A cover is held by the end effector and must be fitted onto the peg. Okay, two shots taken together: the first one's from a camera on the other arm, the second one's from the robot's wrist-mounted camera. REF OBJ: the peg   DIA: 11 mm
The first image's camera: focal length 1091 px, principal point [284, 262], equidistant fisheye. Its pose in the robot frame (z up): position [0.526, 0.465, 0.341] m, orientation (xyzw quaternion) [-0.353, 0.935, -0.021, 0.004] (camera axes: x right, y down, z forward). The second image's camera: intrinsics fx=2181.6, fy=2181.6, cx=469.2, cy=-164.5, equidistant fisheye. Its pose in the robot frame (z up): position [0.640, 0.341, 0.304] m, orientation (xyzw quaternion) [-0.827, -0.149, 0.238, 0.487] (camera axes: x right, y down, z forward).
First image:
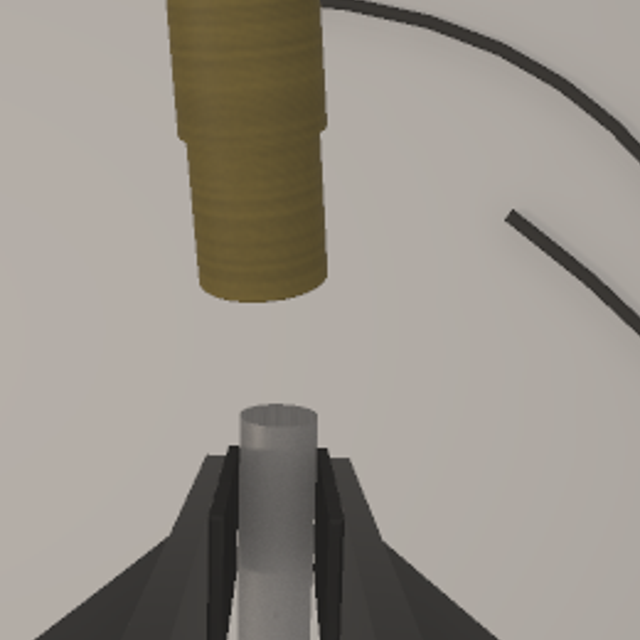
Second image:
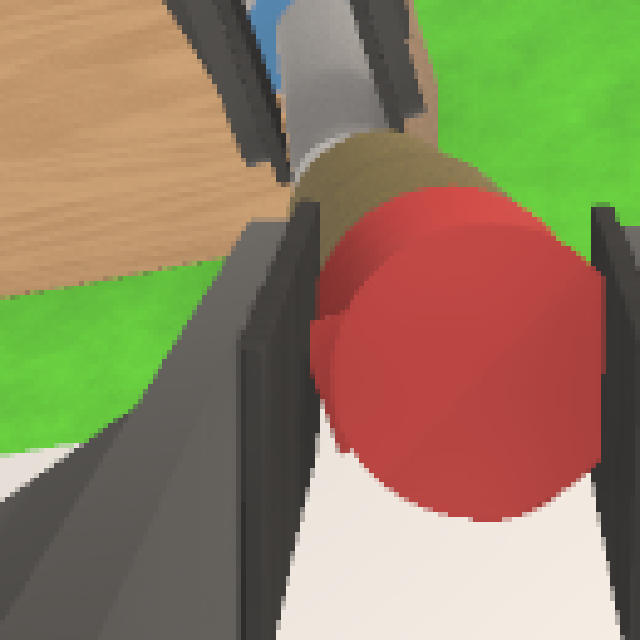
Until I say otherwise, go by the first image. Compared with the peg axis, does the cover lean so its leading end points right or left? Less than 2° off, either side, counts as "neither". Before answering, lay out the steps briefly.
Leading end at [263, 278]
30 mm back along its center line: [247, 56]
If it were straight, that would be at [268, 53]
The difference has a component of 20.6 px left
At about 7.79 px/mm, that's 20.6 / 7.79 = 2.6 mm
Its back end leans asin(2.6 / 30) = 5° that way, so its leading end points right
=> Right
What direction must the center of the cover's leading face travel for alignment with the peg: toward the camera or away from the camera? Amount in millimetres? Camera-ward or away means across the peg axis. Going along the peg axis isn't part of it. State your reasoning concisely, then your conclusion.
The first image: leading end at [263, 278], peg at [278, 415]
The second image: leading end at [381, 224], peg at [349, 187]
Let g be the gap along the axis, d the offset away from the first image's camera, and s the offset to the right in the first image
s ≈ -2.5 mm
In the first image it looks 18.1 mm out along the axis: 0.95 g + 0.3 d = 18.1
In the second image it looks 3.9 mm out along the axis: 0.35 g + 0.93 d + 0.11 s = 3.9
Solving: g = 20.0 mm, d = -3.0 mm
=> 3.0 mm away
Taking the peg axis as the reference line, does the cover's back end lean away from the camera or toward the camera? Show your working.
If it were straight, the cover would be seen about 80° from end-on
It's seen about 69° from end-on
Its back end leans 80 - 69 = 11° toward the camera, so its leading end points away from the camera
=> Toward
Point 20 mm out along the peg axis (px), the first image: [282, 275]
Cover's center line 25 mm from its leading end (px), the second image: [417, 276]
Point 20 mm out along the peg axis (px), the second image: [365, 262]
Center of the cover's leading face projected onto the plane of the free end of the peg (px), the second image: [364, 152]
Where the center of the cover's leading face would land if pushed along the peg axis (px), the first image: [260, 421]
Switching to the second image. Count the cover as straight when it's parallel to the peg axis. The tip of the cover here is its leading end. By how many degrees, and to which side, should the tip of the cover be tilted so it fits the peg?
4° to the right
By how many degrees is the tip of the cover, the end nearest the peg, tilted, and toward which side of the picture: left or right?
4° to the left
